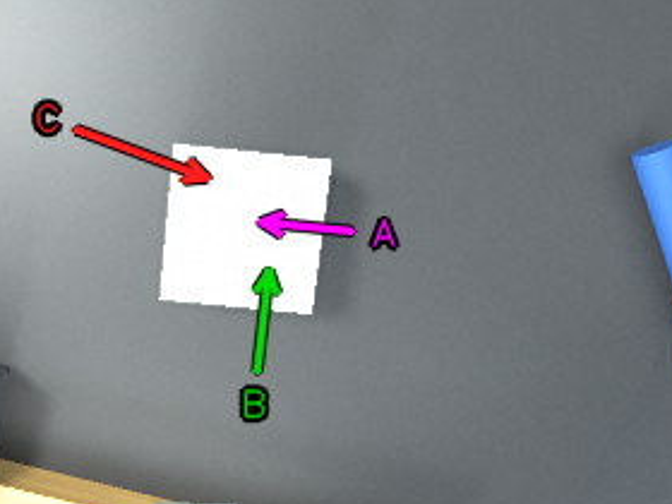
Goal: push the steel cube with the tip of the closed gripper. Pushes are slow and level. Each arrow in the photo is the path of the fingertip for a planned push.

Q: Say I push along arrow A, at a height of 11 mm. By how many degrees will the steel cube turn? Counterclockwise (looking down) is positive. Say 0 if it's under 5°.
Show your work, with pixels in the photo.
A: The push goes from [351, 231] to [261, 222].
In the photo, it goes mostly left.
The center of mass is at [240, 223]. Projected to the push's height, it's at [238, 219].
The push's line passes through the center of mass.
Pushing left, through the center of mass, slides it with almost no turn.
Answer: 0
